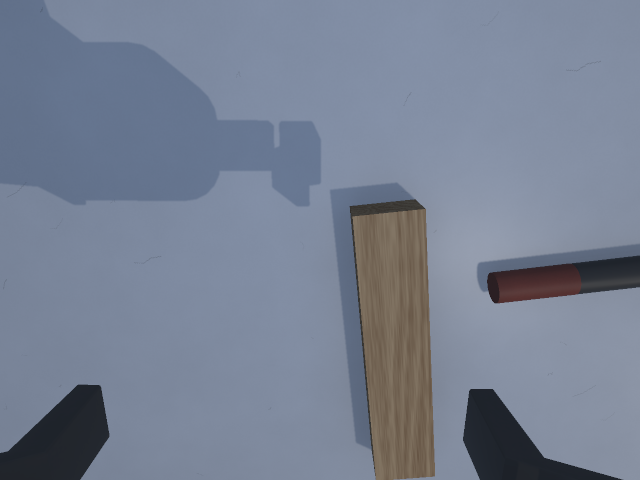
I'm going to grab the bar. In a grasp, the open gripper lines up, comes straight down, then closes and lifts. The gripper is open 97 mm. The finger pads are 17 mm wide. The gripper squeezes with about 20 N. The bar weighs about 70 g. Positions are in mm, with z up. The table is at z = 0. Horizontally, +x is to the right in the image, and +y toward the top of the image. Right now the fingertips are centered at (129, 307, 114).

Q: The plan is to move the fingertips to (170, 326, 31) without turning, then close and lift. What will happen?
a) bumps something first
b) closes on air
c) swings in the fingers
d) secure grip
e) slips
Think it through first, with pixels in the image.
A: Open fingertips: (283, 248) and (501, 250)
Their height above the table: 31 mm
Way in: clear.
Between the pads: nothing. They close 8 mm short of it.
Answer: b
